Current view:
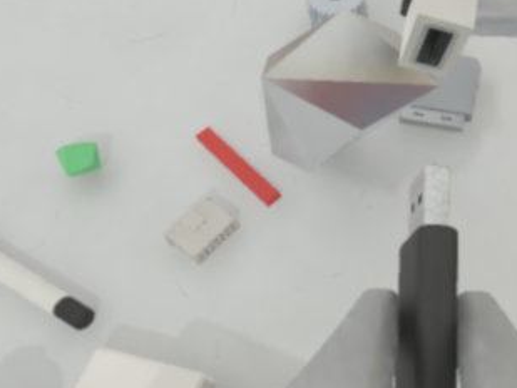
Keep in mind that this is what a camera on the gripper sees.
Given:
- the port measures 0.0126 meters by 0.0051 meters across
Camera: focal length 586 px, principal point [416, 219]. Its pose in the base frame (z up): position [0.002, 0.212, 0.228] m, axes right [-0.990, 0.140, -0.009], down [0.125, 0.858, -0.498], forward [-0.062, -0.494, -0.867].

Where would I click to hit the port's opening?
[433, 48]
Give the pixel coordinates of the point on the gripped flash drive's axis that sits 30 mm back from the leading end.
[425, 338]
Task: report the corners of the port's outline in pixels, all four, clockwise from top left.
[429, 26], [454, 33], [437, 67], [414, 61]
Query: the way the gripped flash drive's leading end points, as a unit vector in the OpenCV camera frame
[0.03, -0.95, 0.30]
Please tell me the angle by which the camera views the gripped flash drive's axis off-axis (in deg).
68 degrees
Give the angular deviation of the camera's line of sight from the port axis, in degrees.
55 degrees
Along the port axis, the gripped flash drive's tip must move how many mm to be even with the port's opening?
28.0 mm
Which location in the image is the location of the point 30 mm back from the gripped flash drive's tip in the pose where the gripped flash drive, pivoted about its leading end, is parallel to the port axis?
[405, 336]
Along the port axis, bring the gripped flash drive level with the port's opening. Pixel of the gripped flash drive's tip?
[446, 50]
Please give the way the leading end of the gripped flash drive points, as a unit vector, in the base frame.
[-0.16, -0.96, 0.21]
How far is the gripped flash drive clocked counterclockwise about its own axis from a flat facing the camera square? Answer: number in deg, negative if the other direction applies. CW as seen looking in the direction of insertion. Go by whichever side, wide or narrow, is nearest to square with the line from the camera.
-15
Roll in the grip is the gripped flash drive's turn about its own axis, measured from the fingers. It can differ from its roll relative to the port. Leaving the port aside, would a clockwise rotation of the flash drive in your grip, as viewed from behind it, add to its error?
Yes
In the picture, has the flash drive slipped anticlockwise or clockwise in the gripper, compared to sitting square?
clockwise
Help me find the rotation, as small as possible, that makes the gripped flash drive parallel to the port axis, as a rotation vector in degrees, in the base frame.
[1, -1, -6]
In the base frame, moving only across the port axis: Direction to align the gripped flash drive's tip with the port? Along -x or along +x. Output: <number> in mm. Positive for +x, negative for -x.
+2.5
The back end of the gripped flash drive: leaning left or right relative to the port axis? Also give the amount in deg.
Right, 6 degrees
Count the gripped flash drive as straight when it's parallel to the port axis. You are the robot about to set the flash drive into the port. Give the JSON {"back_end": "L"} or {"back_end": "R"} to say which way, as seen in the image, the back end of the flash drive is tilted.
{"back_end": "R"}
